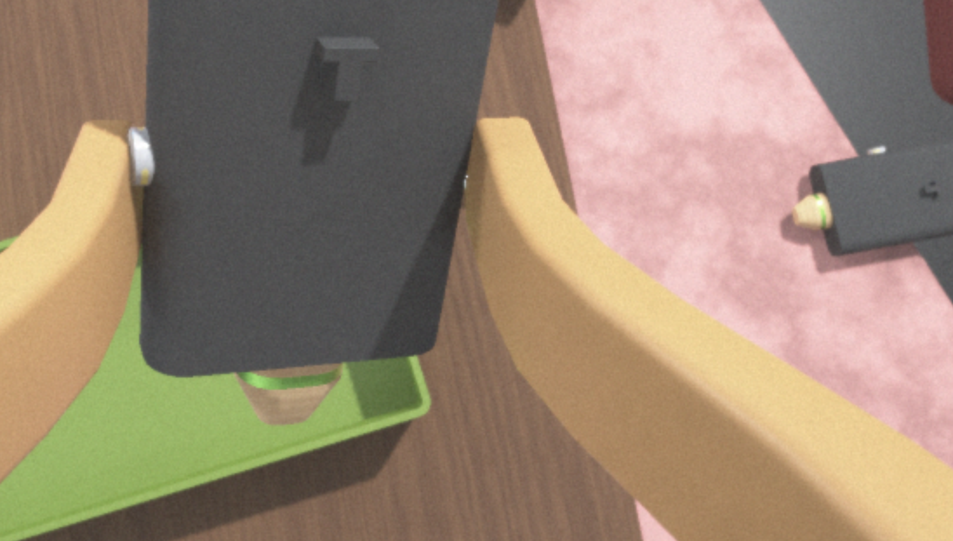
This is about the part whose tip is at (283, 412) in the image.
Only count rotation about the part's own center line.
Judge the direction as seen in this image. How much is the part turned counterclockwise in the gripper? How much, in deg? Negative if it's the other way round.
16.1
